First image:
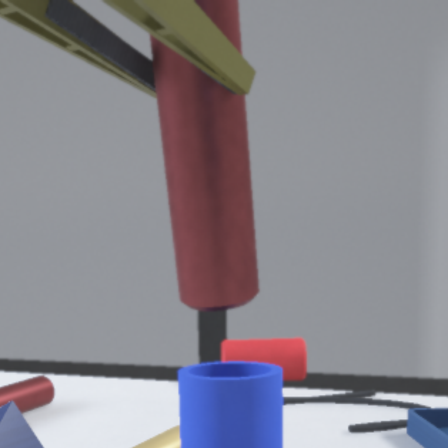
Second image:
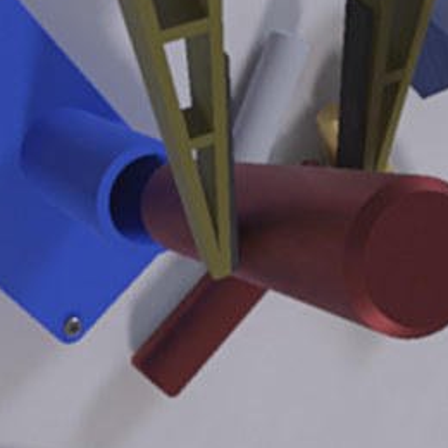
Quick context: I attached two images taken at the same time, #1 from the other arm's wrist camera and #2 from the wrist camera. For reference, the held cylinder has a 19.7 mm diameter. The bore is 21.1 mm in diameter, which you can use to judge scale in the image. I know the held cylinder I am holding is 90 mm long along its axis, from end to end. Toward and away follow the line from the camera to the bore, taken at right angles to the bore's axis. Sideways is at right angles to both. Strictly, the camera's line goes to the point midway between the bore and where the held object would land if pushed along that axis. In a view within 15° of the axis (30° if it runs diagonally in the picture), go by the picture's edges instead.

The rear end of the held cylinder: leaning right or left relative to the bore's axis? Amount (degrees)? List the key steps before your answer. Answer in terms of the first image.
Tip at x=219, y=300
50 mm back along its center line: x=199, y=88
If it were straight, that would be at x=215, y=89
The difference has a component of 14.5 px left
At about 4.4 px/mm, that's 14.5 / 4.4 = 3.3 mm
Its rear end leans asin(3.3 / 50) = 4° that way, so its tip points right
=> 4° left
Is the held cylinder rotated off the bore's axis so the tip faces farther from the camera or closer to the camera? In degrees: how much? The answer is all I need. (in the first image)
13° farther
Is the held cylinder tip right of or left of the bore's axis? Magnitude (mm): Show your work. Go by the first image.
Tip at x=219, y=300, bore at x=229, y=370
Gap along the axis ≈ 18.1 mm
Pushed straight in, it lands at x=221, y=371
Its miss has a component of 8.6 px left
Scale that way ≈ 3.99 px/mm
Offset = 8.6 / 3.99 = 2.2 mm
=> 2.2 mm left
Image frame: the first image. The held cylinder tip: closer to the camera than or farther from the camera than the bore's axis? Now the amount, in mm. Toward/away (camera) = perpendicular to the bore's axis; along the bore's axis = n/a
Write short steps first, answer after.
The first image: tip at x=219, y=300, bore at x=229, y=370
The second image: tip at x=185, y=205, bore at x=151, y=200
Let g be the gap along the axis, d the offset away from the first image's camera, and s the offset to the right in the first image
s ≈ -2.1 mm
In the first image it looks 17.4 mm out along the axis: 0.98 g + 0.18 d = 17.4
In the second image it looks 6.6 mm out along the axis: 0.48 g + 0.88 d - 0.01 s = 6.6
Solving: g = 18.2 mm, d = -2.5 mm
=> 2.5 mm closer
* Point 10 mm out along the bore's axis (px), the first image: x=229, y=331
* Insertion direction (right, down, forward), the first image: [0.05, 0.98, 0.19]
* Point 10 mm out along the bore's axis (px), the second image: x=171, y=210
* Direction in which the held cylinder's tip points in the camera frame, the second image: [-0.37, -0.14, 0.92]
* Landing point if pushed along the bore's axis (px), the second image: x=148, y=187
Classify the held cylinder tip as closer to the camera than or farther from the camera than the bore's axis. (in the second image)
Closer
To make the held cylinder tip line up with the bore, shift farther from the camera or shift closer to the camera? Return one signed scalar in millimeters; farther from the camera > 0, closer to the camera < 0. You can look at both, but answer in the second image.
+2.3
